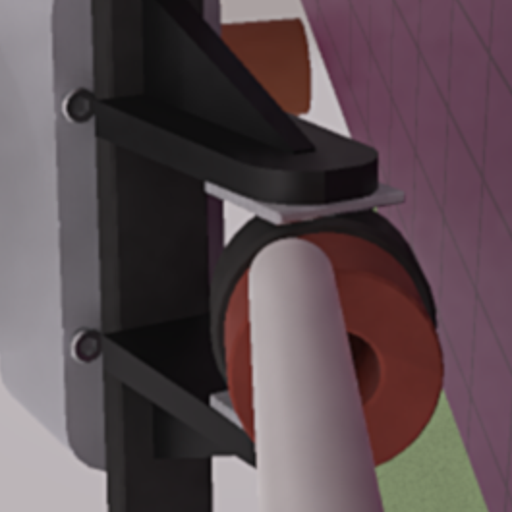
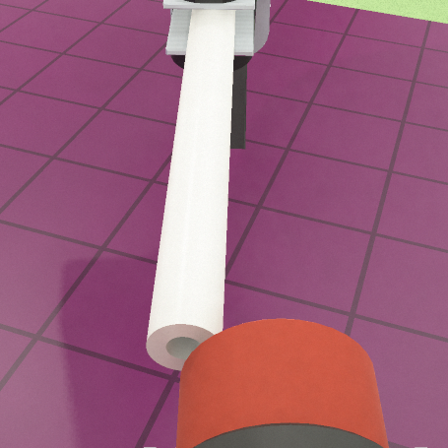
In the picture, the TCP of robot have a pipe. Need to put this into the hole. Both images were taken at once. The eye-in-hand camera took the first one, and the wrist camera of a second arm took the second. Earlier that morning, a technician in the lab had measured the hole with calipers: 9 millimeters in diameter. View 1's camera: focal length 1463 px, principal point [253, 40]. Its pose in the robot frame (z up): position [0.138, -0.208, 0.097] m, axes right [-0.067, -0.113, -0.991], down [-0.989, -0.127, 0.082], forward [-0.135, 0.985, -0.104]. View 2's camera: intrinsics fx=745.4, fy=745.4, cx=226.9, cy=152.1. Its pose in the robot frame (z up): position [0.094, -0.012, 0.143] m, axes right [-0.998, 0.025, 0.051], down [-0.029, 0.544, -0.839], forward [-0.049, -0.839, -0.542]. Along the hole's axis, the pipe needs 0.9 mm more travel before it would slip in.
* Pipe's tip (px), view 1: [291, 279]
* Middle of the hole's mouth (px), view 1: [336, 374]
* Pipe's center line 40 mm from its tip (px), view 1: [315, 470]
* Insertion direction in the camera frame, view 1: [-0.04, -0.15, 0.99]
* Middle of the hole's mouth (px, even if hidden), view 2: [276, 380]
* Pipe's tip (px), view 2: [183, 348]
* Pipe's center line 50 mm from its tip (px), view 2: [206, 94]
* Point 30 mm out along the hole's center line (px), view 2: [265, 205]
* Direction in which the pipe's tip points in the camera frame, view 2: [-0.03, 0.62, -0.78]
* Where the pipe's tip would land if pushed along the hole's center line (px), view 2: [183, 355]
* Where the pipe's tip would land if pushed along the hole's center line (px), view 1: [290, 276]
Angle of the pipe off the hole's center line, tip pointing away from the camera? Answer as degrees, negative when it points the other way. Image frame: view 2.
1
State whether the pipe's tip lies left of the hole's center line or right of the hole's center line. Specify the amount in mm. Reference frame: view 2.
Left, 10 mm
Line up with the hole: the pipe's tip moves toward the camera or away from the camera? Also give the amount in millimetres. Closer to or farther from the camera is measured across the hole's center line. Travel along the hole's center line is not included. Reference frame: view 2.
Away, 5 mm
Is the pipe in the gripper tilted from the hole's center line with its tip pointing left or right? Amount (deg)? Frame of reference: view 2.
Left, 2°
